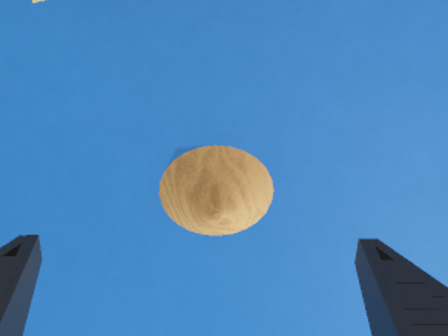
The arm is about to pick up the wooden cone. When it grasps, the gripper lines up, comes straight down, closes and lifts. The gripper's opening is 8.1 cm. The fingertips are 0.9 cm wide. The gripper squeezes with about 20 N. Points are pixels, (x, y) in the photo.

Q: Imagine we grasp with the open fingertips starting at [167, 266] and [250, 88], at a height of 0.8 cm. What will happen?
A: It slips out of the fingers as they lift.
